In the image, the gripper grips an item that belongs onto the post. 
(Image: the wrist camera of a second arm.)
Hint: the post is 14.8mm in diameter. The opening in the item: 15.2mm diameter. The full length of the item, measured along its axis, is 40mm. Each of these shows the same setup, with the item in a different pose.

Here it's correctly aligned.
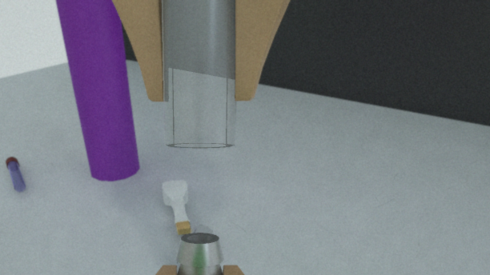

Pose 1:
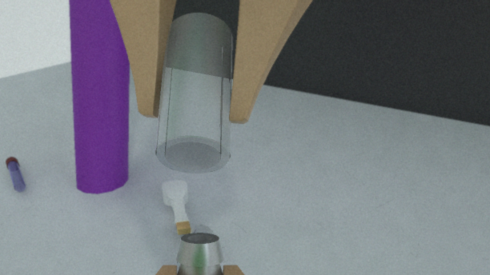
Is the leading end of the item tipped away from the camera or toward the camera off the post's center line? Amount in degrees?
Toward, 35 degrees
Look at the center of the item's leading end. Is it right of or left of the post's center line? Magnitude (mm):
Left, 2.0 mm
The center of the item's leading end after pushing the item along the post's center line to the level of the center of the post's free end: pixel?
[193, 245]

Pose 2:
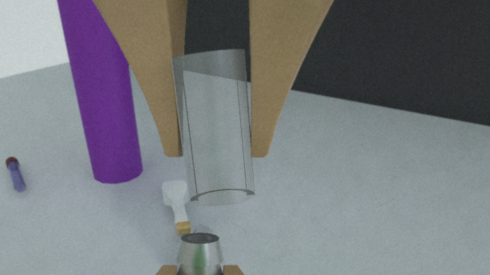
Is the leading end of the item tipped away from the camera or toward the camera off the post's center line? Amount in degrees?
Away, 3 degrees
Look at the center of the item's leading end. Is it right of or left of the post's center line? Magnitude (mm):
Right, 6.6 mm
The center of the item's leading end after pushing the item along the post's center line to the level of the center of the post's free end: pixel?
[221, 234]

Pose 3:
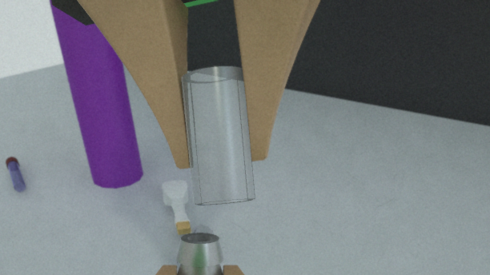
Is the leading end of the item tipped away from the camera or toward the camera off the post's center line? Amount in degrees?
Toward, 9 degrees
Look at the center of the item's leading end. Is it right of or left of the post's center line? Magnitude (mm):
Right, 7.7 mm
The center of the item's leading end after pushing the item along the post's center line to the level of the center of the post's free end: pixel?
[224, 227]

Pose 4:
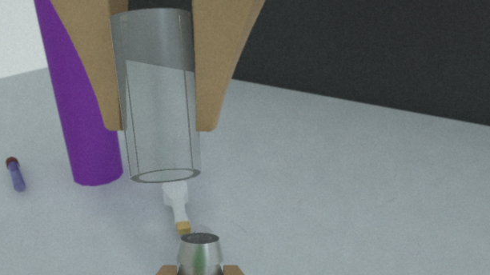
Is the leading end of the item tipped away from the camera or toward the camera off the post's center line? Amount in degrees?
Away, 3 degrees
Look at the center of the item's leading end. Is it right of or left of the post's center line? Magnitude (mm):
Left, 9.6 mm
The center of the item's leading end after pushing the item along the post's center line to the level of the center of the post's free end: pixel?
[167, 243]
